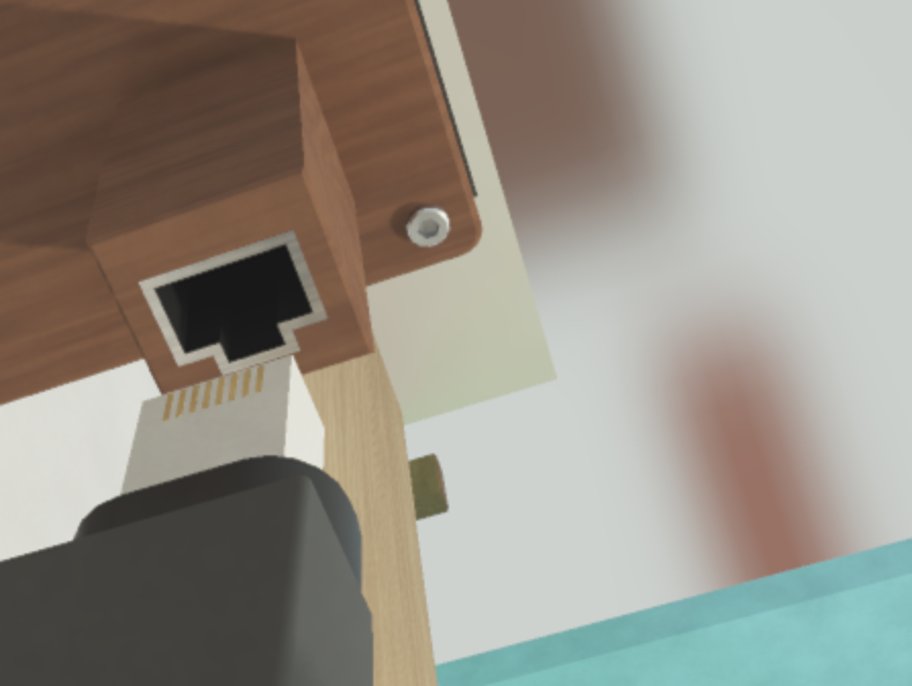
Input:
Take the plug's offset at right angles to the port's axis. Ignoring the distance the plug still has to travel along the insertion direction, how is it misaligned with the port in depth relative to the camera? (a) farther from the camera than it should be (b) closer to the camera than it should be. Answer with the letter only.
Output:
b
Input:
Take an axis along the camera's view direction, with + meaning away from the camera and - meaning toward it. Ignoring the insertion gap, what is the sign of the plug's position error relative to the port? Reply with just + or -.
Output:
-
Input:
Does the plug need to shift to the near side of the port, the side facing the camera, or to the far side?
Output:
far
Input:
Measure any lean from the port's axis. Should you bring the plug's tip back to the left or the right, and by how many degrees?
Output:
The left, 3°
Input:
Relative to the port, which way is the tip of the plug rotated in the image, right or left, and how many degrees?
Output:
Right, 3 degrees
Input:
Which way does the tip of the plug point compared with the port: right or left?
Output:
Right
